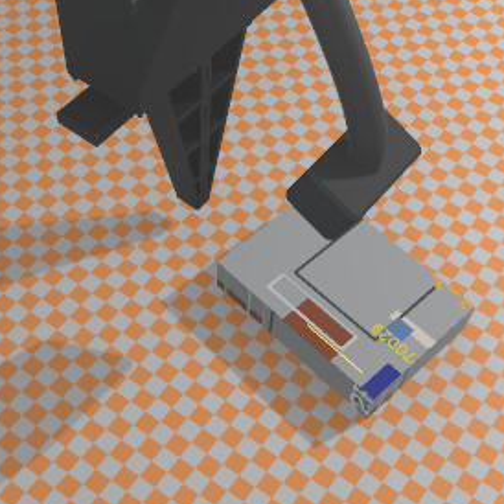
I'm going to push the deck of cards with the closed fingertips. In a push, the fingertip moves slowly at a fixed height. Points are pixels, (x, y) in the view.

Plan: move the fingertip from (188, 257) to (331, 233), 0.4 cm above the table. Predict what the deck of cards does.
It slides, and turns clockwise by about 20° (seen from above).
